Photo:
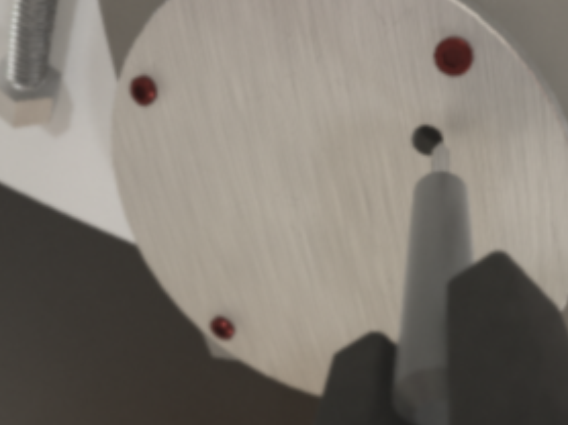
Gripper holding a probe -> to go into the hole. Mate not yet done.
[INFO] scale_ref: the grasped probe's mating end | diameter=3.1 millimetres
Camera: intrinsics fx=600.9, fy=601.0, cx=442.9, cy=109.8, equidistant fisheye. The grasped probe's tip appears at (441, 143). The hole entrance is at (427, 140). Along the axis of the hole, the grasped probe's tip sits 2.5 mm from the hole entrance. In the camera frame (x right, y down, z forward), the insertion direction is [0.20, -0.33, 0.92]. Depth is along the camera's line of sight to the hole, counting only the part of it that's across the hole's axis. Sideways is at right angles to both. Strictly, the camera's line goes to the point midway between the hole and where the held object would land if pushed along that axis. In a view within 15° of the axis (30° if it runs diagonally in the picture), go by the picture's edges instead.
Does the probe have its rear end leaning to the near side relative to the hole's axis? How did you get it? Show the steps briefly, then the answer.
Tip at (441, 143)
50 mm back along its center line: (439, 330)
If it were straight, that would be at (342, 325)
The difference has a component of 35.9 px to the near side
At about 7.08 px/mm, that's 35.9 / 7.08 = 5.1 mm
Its rear end leans asin(5.1 / 50) = 6° that way, so its tip points to the far side
Final answer: Yes

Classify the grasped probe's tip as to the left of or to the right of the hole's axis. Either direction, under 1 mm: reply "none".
Right

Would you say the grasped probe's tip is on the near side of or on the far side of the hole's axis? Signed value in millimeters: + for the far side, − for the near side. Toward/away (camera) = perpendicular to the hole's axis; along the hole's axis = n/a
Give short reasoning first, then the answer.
Tip at (441, 143), hole at (427, 140)
Gap along the axis ≈ 2.5 mm
Pushed straight in, it lands at (444, 138)
Its miss has a component of 10.2 px to the near side
Scale that way ≈ 5.05 px/mm
Offset = 10.2 / 5.05 = 2.0 mm
Final answer: -2.0

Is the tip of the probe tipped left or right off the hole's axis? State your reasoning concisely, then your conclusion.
Tip at (441, 143)
50 mm back along its center line: (439, 330)
If it were straight, that would be at (342, 325)
The difference has a component of 85.2 px right
At about 9.82 px/mm, that's 85.2 / 9.82 = 8.7 mm
Its rear end leans asin(8.7 / 50) = 10° that way, so its tip points left
Final answer: Left
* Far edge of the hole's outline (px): (420, 153)
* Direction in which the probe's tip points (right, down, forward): [0.00, -0.32, 0.95]
